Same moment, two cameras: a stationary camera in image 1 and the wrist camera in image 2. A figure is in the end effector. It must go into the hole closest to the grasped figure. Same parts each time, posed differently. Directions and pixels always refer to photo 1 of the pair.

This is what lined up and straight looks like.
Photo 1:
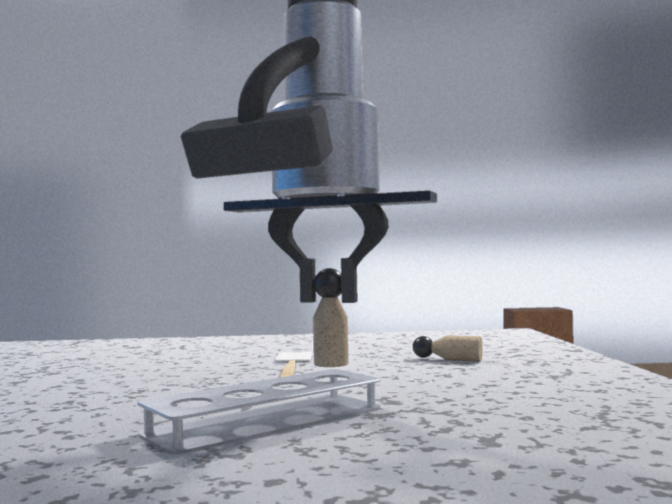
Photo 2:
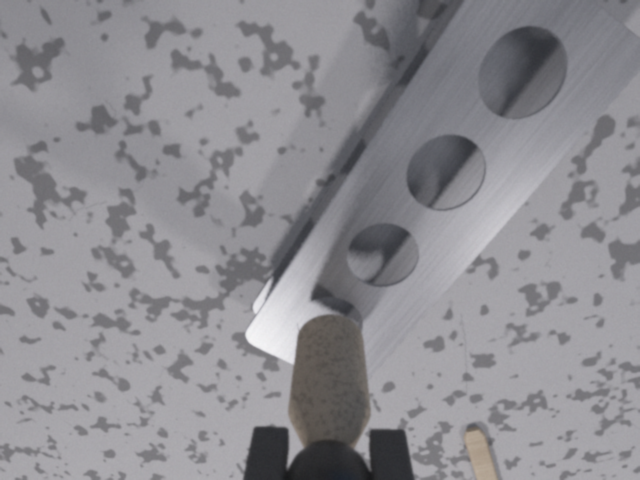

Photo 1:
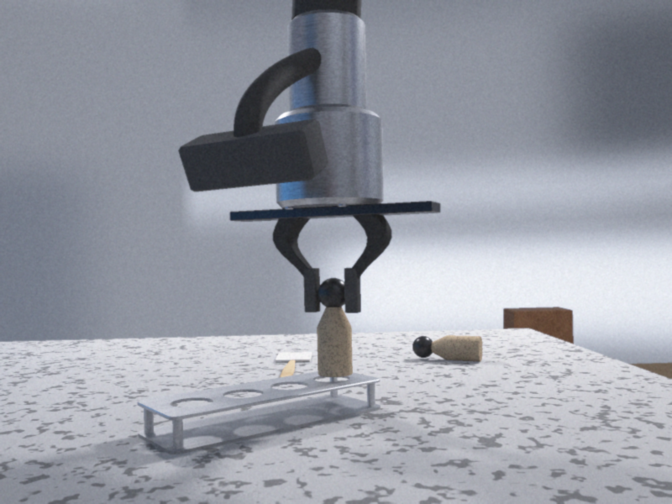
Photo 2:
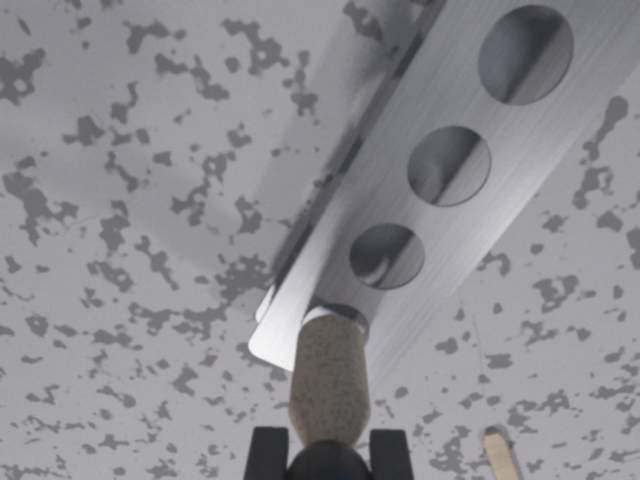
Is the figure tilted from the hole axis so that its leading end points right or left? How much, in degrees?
0°
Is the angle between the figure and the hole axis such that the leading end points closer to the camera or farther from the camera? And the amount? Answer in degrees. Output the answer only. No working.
0°
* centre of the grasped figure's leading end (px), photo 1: (335, 374)
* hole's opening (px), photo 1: (331, 378)
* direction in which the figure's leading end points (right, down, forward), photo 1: [0.02, 1.00, 0.01]

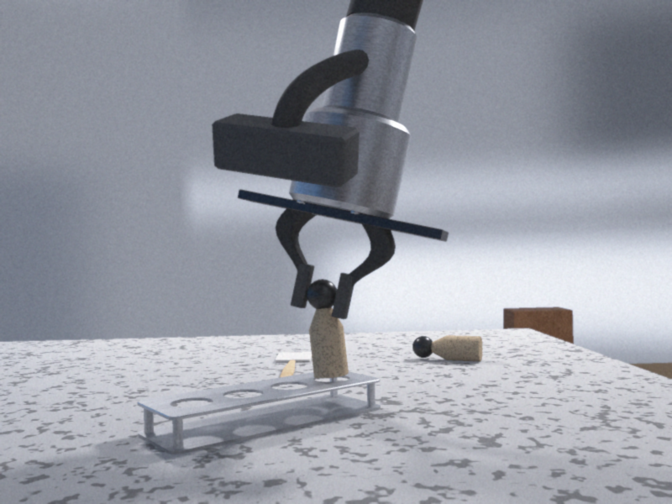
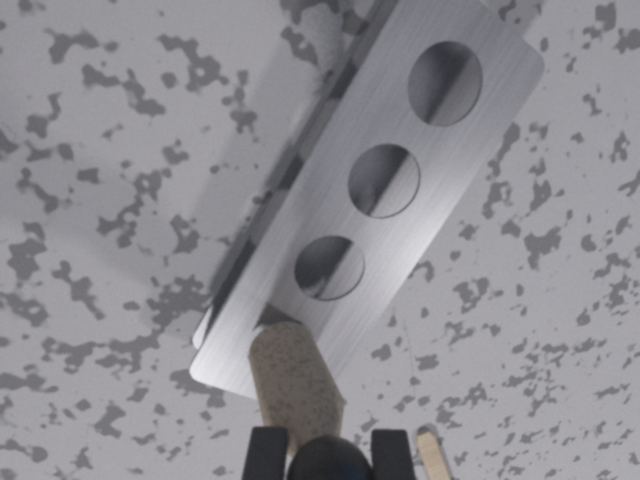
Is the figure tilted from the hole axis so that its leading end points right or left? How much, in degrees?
right, 5°
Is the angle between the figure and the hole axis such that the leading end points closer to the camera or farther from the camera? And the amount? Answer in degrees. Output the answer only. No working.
closer, 2°
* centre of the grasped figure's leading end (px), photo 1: (331, 375)
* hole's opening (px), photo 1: (331, 378)
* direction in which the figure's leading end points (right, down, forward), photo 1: [0.11, 0.99, -0.02]
